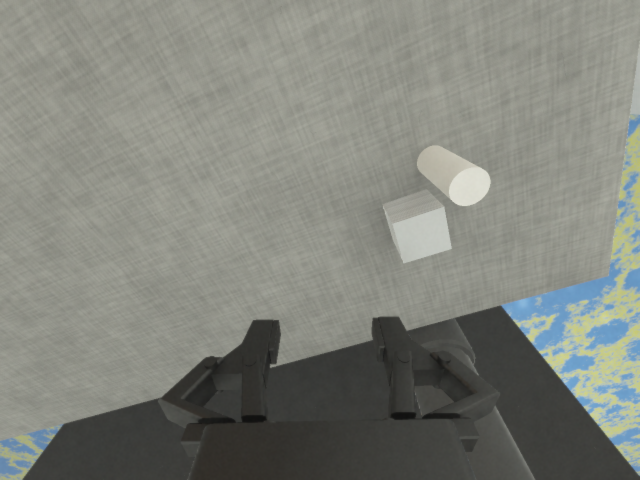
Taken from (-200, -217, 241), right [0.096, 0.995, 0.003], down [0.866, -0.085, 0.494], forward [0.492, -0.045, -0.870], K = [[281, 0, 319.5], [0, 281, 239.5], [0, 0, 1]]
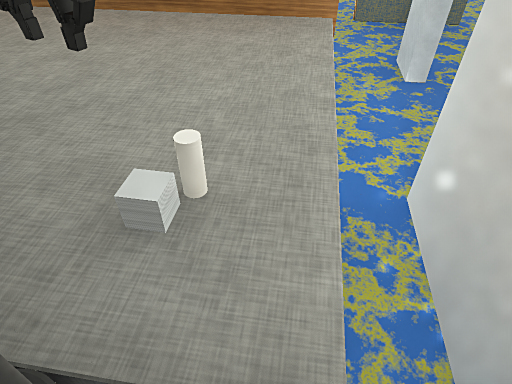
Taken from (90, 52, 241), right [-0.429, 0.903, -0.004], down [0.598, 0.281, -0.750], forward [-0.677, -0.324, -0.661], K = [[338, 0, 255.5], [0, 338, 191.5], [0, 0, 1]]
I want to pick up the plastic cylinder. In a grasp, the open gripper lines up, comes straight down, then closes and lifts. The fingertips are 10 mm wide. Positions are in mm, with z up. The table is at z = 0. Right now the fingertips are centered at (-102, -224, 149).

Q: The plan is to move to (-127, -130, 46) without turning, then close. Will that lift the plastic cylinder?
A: Yes.

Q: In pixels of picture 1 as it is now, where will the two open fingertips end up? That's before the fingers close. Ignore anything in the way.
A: (420, 183) and (479, 182)
